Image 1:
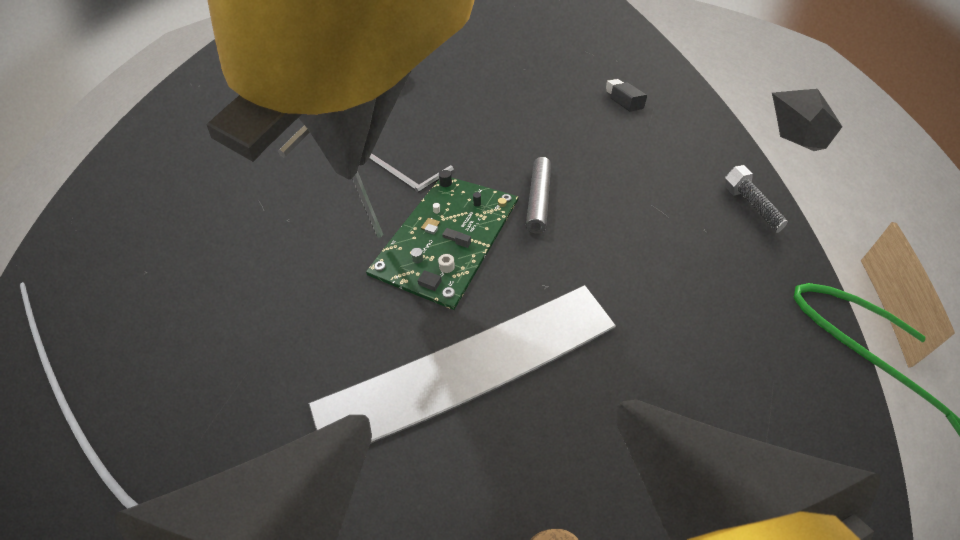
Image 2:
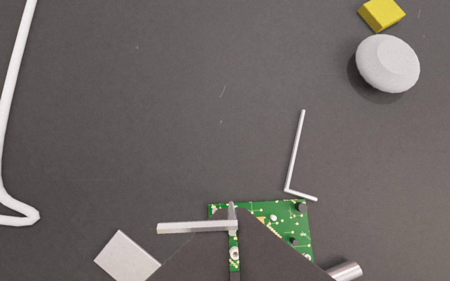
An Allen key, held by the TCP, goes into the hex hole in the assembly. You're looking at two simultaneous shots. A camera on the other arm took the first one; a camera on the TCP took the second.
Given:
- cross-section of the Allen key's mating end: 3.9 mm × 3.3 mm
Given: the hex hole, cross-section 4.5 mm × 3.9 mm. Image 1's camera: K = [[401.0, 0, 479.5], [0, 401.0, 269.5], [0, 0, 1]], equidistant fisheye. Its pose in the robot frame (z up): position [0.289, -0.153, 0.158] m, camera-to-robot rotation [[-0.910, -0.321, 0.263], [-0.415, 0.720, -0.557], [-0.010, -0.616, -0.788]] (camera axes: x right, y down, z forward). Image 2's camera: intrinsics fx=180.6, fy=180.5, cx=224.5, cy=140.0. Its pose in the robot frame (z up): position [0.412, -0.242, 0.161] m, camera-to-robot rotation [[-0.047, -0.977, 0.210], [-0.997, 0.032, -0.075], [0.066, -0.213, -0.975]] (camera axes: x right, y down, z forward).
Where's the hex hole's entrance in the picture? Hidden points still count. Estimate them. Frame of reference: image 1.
(446, 259)
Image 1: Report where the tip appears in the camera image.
(379, 235)
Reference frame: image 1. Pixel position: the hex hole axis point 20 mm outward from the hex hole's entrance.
(442, 231)
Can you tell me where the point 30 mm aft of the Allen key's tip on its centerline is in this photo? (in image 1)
(362, 194)
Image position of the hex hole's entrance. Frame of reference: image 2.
(235, 254)
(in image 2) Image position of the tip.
(231, 203)
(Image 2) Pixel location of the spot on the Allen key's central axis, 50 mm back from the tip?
(231, 213)
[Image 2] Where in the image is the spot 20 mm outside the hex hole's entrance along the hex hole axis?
(239, 266)
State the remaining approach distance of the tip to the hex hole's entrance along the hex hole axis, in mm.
3.0 mm
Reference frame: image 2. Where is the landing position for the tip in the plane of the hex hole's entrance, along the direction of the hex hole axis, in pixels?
(230, 202)
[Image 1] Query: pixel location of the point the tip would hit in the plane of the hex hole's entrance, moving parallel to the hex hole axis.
(381, 239)
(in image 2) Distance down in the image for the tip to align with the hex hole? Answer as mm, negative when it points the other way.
37.3
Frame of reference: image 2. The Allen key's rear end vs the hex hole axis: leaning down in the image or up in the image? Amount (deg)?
up, 1 degree
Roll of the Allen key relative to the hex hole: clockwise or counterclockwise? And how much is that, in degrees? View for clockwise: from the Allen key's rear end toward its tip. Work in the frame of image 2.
Can't tell exactly from this view: somewhere between 5 degrees clockwise and 30 degrees counterclockwise. I'd look again from closer, or from another side.
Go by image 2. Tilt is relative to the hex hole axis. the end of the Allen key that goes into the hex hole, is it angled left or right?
right
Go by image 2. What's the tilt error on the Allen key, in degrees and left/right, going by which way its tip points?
5° right
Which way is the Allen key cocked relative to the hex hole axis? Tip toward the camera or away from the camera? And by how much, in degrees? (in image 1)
away, 3 degrees
